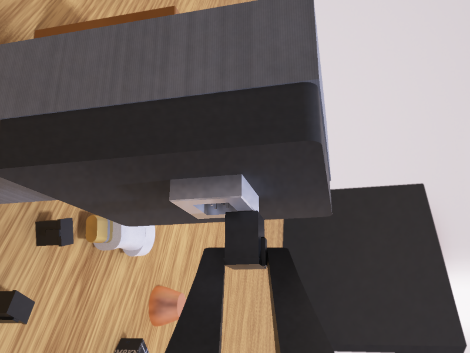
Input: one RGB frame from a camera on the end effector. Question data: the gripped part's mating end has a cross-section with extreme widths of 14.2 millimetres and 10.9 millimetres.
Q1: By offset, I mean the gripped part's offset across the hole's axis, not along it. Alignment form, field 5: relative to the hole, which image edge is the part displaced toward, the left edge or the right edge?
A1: Right edge

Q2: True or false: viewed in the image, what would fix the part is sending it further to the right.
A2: False

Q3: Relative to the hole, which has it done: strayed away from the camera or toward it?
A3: away

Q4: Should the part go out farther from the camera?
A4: No

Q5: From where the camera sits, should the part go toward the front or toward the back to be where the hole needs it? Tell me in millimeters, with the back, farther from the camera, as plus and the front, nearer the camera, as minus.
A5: -8 mm
